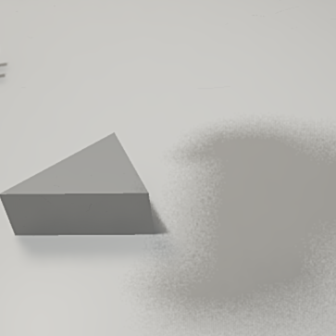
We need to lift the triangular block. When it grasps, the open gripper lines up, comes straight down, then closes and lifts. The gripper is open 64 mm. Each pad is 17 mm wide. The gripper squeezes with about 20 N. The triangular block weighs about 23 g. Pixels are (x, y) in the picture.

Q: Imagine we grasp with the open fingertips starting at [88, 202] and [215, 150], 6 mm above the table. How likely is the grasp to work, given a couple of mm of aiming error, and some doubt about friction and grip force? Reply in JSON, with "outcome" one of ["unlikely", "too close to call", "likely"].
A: {"outcome": "unlikely"}
